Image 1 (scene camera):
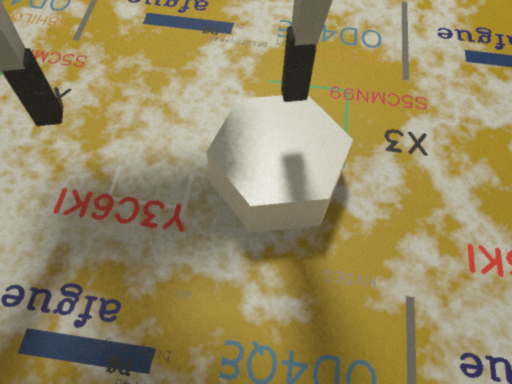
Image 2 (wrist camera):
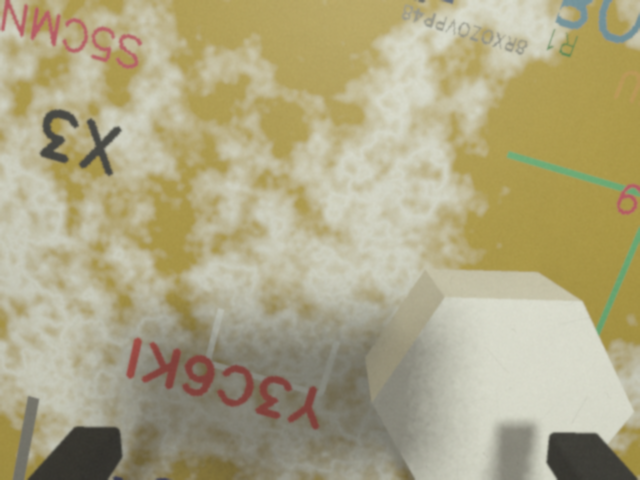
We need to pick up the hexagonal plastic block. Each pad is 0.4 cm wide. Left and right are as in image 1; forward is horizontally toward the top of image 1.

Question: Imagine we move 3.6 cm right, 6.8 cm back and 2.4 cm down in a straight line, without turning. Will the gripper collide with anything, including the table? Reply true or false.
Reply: false
